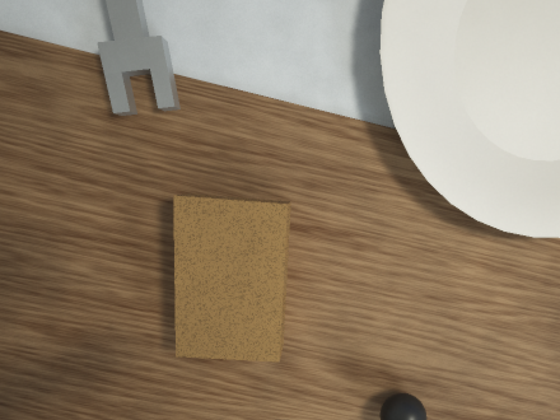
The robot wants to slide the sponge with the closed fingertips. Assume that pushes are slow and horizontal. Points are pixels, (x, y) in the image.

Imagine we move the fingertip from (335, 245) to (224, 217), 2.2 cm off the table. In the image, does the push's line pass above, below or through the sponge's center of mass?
Above it

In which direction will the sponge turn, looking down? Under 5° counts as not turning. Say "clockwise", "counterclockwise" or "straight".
counterclockwise
